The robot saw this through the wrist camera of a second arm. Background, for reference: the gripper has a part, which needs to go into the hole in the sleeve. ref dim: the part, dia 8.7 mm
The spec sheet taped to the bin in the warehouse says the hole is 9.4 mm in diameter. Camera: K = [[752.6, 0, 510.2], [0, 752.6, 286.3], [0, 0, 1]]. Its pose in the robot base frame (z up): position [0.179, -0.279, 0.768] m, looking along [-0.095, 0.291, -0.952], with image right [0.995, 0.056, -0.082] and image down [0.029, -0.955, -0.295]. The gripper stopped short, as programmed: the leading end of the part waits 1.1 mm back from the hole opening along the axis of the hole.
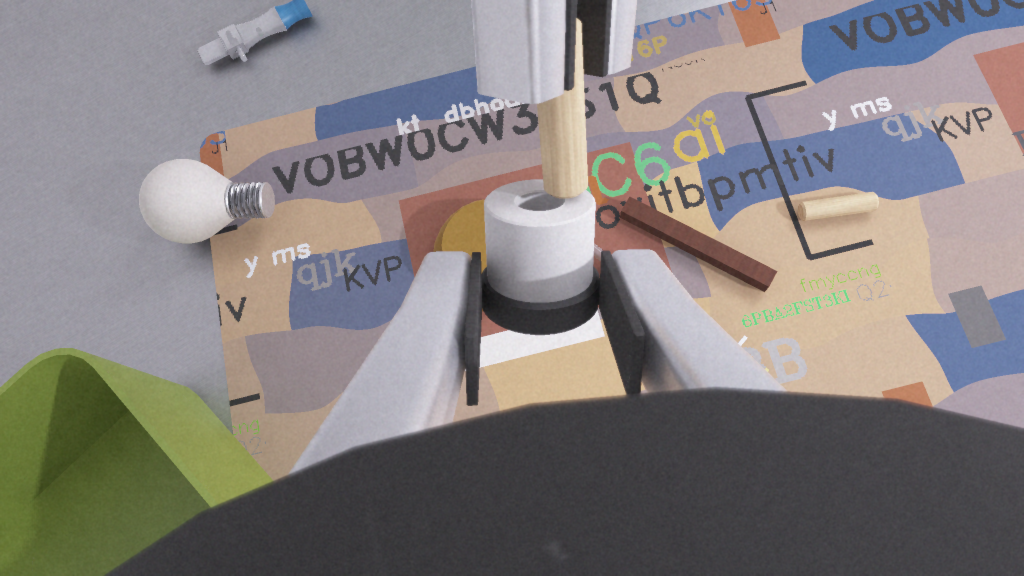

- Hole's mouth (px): (539, 200)
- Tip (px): (566, 189)
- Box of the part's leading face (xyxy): [548, 181, 583, 198]
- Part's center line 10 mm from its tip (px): (563, 143)
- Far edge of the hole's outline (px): (539, 190)
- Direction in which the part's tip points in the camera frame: [0.10, 0.80, 0.59]
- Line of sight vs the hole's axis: 65.7°
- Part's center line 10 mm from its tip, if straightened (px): (566, 141)
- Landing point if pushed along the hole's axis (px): (566, 195)

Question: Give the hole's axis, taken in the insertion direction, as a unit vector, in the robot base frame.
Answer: [0.00, -0.67, -0.74]

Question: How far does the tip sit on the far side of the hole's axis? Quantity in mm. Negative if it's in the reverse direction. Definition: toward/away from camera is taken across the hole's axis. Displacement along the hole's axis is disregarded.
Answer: +2.4

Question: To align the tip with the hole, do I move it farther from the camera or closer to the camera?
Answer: Closer

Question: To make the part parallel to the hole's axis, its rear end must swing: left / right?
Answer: Right

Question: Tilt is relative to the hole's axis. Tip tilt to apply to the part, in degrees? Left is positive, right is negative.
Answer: +4.0°

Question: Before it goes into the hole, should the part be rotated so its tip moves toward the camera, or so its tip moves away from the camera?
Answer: It should be rotated so its tip moves toward the camera.

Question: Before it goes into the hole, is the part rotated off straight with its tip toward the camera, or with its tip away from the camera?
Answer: It's rotated with its tip away from the camera.

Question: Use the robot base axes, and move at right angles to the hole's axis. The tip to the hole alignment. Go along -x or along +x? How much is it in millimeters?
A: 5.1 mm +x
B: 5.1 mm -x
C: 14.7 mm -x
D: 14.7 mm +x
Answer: B
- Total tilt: 7.2°
